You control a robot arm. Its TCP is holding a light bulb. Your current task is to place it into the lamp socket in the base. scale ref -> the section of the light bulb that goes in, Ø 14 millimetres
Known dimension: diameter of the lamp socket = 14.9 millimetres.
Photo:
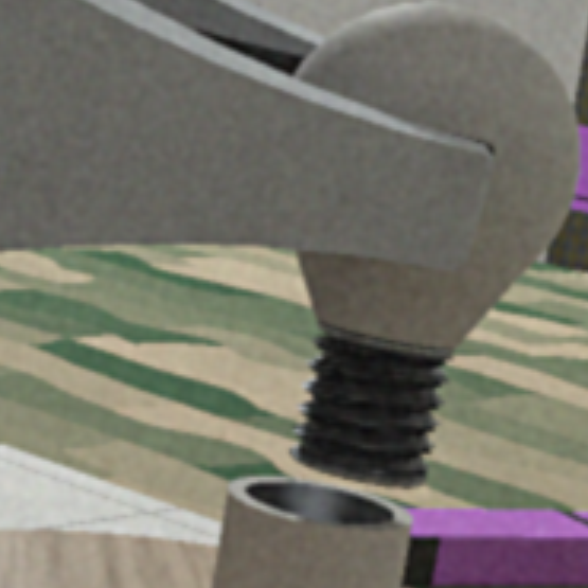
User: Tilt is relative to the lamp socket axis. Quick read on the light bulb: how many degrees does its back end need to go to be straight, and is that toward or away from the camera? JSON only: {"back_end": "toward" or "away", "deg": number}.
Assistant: {"back_end": "toward", "deg": 3}

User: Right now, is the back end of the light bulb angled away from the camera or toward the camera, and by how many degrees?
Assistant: Away from the camera, 3 degrees

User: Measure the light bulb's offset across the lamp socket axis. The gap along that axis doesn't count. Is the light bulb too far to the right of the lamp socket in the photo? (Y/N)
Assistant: Y

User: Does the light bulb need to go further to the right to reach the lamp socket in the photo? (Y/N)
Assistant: N

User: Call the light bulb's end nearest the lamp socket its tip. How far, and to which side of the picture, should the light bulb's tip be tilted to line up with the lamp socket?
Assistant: 2° to the right

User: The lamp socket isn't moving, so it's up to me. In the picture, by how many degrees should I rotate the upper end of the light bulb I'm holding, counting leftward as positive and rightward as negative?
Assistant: 2°
